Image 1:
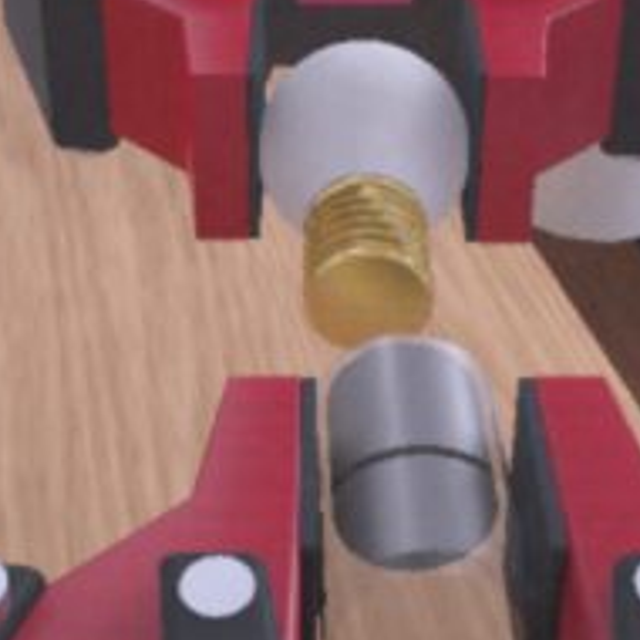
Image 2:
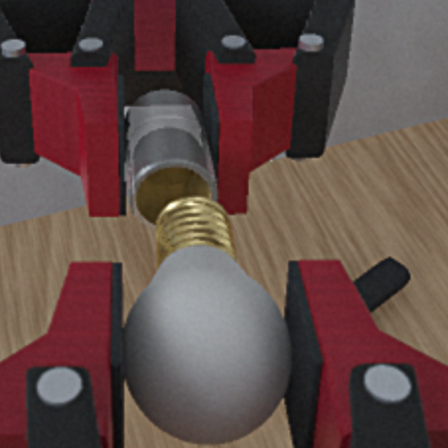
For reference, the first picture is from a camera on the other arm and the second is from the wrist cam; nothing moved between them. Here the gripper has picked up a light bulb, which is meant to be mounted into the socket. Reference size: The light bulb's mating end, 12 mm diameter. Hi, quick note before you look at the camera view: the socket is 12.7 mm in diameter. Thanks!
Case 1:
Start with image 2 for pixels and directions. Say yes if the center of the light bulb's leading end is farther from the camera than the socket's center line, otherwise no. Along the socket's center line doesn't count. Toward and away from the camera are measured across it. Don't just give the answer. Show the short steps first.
Image 2: leading end at [193, 225], socket at [173, 198]
Image 1: leading end at [368, 305], socket at [402, 402]
Let g be the gap along the axis, d the offset away from image 2's camera, and s the offset to the right in image 2
s ≈ 2.5 mm
In image 2 it looks 4.6 mm out along the axis: 0.61 g + 0.79 d - 0.01 s = 4.6
In image 1 it looks 8.6 mm out along the axis: 0.67 g - 0.72 d + 0.19 s = 8.6
Solving: g = 10.1 mm, d = -1.9 mm
Final answer: no
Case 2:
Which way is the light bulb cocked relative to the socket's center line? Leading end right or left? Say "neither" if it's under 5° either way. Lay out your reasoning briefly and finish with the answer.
Leading end at [193, 225]
30 mm back along its center line: [208, 377]
If it were straight, that would be at [217, 379]
The difference has a component of 8.9 px left
At about 7.99 px/mm, that's 8.9 / 7.99 = 1.1 mm
Its back end leans asin(1.1 / 30) = 2° that way, so its leading end points right
Final answer: neither
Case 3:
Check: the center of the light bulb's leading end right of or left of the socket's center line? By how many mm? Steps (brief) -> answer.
Leading end at [193, 225], socket at [173, 198]
Gap along the axis ≈ 10.1 mm
Pushed straight in, it lands at [186, 186]
Its miss has a component of 15.2 px right
Scale that way ≈ 5.98 px/mm
Offset = 15.2 / 5.98 = 2.5 mm
Final answer: 2.5 mm right
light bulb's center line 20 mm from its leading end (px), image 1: [364, 178]
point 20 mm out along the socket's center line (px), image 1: [385, 258]
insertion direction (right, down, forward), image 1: [0.02, 0.44, -0.90]
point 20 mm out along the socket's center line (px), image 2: [184, 281]
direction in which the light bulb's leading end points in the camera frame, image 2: [0.00, -0.44, 0.90]
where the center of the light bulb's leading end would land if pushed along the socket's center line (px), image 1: [375, 381]
